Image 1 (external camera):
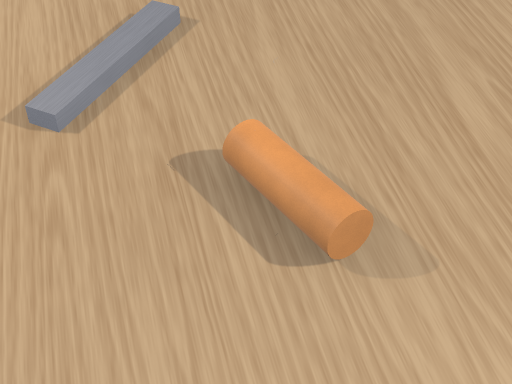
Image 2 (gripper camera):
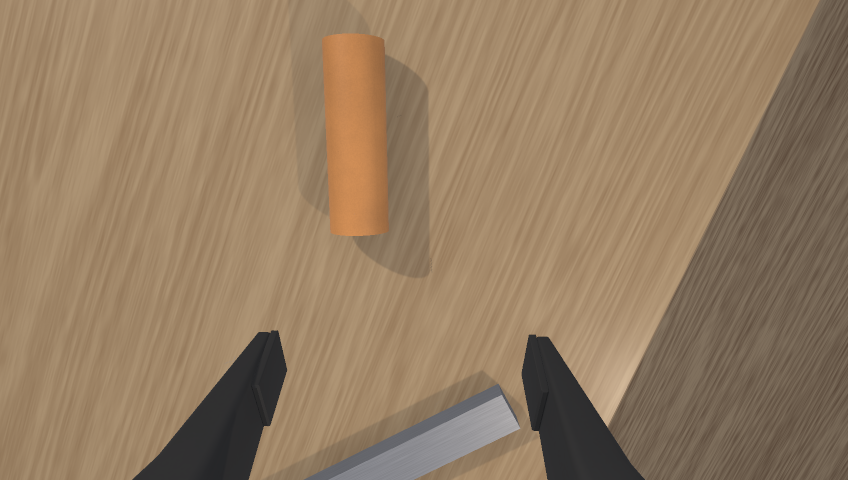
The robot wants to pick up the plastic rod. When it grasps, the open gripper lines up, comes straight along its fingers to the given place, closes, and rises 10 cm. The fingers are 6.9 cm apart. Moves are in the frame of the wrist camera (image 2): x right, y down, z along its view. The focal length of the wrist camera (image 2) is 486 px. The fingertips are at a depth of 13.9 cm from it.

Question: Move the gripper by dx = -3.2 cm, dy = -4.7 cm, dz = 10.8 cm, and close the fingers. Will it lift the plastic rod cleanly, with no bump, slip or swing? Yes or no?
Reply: No

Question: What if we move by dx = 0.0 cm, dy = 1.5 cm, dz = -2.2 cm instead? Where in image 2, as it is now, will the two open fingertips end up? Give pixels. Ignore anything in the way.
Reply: (256, 431) and (543, 436)

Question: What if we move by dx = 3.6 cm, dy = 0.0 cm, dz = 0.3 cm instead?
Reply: (408, 347) and (645, 351)
